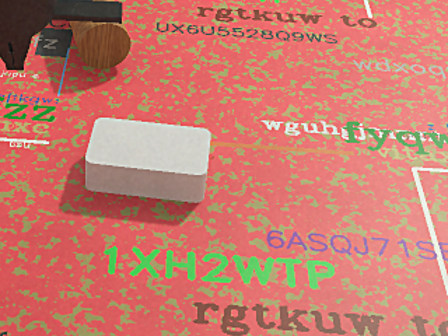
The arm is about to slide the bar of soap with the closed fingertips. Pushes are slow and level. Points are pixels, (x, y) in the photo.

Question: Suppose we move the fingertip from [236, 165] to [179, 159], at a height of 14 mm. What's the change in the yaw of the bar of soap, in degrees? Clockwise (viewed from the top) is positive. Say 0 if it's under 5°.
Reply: 0
